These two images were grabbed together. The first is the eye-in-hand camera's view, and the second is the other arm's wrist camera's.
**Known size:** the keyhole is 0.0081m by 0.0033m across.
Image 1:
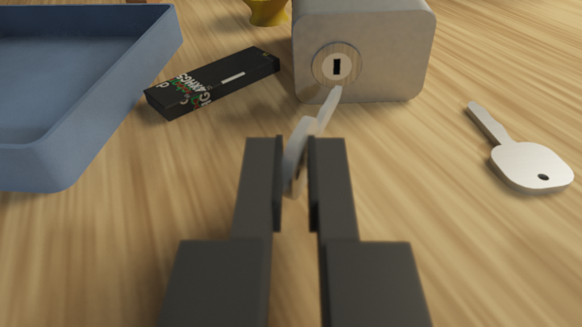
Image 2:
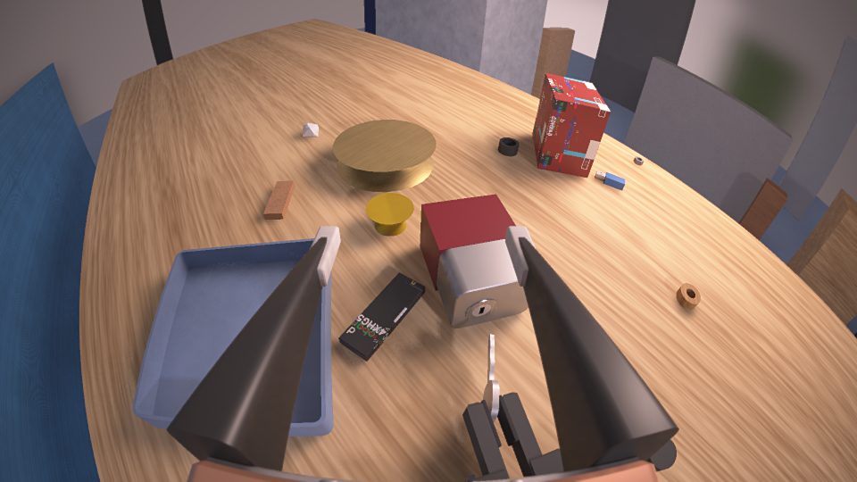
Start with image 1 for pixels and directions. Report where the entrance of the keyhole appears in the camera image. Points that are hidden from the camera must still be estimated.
[336, 66]

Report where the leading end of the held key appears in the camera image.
[338, 88]

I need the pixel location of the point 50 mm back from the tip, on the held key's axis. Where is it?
[295, 168]

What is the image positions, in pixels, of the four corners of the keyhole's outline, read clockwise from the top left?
[333, 58], [340, 58], [340, 74], [332, 74]

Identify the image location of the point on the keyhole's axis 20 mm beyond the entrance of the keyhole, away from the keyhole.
[340, 89]

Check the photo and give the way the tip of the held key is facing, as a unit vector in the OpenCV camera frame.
[0.37, -0.65, 0.66]

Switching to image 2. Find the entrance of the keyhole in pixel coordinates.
[481, 310]

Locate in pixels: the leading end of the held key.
[491, 335]

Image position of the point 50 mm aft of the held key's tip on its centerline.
[490, 410]

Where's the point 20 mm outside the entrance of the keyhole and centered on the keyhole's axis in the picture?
[492, 335]

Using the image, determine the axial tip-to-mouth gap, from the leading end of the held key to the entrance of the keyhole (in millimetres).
20.1 mm

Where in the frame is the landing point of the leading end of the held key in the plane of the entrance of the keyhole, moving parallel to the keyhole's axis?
[480, 309]

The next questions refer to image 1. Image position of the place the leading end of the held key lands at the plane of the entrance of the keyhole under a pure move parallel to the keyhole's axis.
[335, 65]

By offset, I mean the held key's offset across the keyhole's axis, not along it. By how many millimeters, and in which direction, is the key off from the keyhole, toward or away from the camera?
1.1 mm toward the camera

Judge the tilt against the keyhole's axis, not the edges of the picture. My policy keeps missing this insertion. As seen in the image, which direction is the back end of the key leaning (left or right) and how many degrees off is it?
Left, 21 degrees

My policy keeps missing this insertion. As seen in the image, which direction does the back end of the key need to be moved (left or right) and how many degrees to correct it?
Right, 21 degrees
